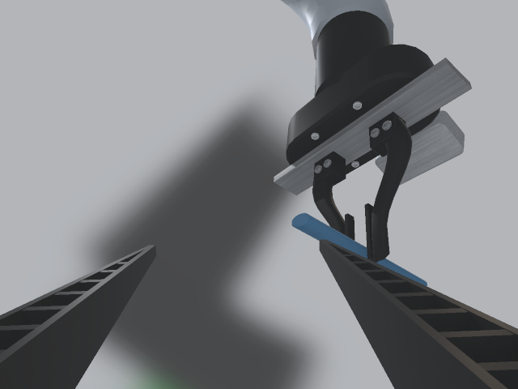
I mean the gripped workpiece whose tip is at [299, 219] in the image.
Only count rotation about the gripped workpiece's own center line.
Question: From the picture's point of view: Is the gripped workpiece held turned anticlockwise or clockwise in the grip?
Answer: Clockwise
